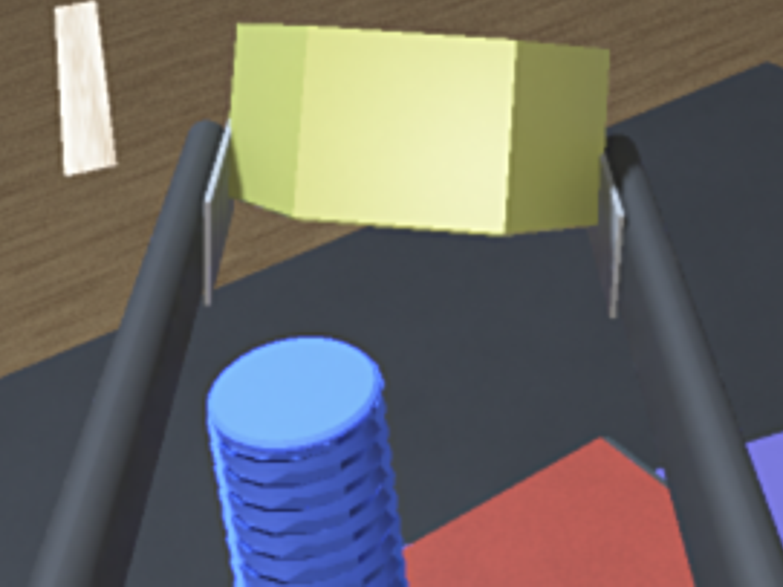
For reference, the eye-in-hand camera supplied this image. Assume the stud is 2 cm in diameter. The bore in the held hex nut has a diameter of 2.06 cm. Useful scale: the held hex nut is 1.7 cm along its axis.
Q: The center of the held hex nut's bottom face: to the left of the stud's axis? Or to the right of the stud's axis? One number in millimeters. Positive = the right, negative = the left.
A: 14
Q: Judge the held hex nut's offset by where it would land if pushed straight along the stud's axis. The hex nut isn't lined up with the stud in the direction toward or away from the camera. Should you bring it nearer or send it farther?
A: Farther
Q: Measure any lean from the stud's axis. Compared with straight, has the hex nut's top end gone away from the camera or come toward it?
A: Away
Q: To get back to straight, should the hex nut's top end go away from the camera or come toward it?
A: Toward
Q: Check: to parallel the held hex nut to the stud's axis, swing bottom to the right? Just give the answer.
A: Yes
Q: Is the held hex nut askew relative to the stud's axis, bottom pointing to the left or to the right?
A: Left
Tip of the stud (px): [293, 386]
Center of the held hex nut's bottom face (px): [410, 210]
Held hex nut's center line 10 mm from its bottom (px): [417, 107]
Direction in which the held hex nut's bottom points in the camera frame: [-0.07, 0.99, -0.11]
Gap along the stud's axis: 28 mm
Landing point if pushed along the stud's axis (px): [438, 447]
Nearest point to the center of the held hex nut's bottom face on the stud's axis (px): [259, 164]
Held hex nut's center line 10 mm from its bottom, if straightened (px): [399, 119]
